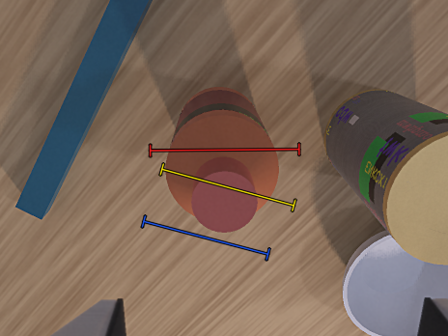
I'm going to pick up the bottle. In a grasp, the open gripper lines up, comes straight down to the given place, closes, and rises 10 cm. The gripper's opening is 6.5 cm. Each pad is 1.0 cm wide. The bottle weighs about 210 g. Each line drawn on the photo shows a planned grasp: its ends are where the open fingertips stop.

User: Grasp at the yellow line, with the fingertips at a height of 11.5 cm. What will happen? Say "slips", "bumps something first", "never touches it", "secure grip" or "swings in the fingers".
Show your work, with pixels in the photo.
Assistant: Open fingertips: [161, 169] and [293, 205]
Way in: clear.
The fingers overlap it by 2.3 cm from their tips.
Width at the pads: 2.8 cm
Once gripped, the pads press on it about 20° from head-on.
Weight: about 210 g
Center of mass: [220, 150], 0.1 cm horizontally from the middle of where it's gripped
The pads can hold that.
Answer: secure grip
